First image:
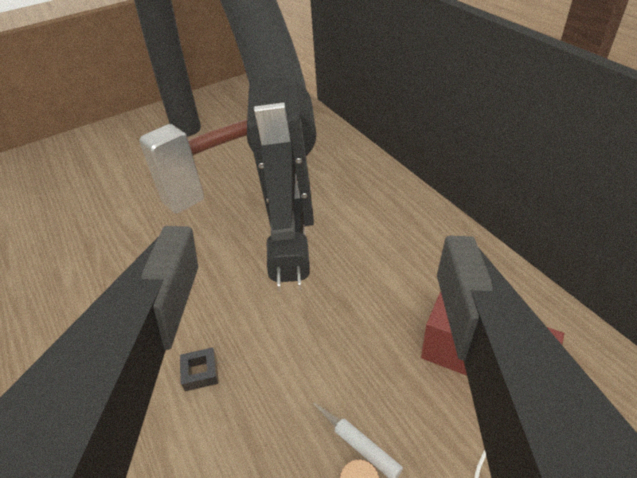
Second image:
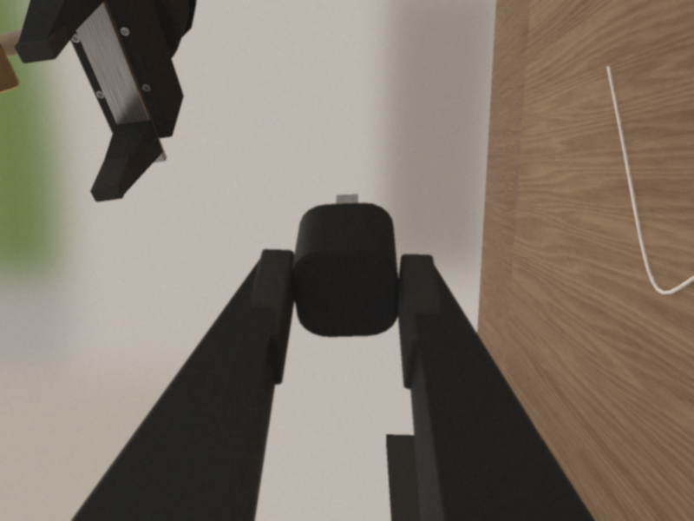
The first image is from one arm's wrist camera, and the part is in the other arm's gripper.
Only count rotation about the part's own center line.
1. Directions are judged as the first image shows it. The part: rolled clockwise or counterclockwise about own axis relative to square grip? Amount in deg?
clockwise, 5°
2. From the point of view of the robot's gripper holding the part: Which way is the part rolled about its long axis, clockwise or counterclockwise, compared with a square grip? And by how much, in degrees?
counterclockwise, 5°
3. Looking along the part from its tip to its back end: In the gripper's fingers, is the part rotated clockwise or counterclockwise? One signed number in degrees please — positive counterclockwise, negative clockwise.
-5
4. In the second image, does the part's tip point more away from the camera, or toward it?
away
